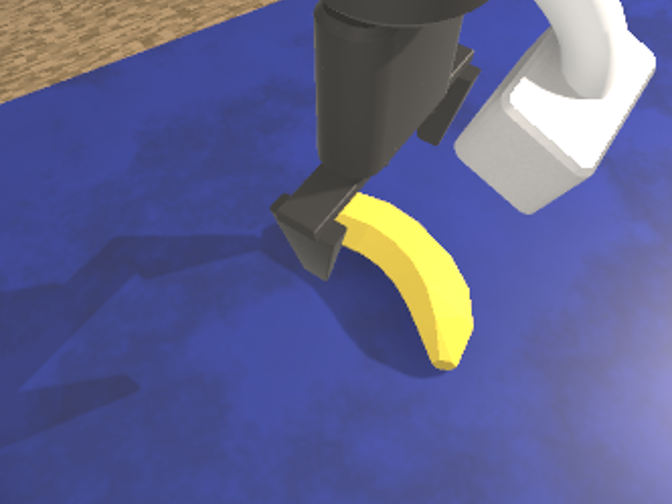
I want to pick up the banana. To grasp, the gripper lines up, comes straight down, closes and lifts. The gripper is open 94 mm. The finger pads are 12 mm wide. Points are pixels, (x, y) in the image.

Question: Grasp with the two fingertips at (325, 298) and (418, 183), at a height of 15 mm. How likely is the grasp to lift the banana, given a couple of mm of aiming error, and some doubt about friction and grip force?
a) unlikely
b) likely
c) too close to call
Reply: c
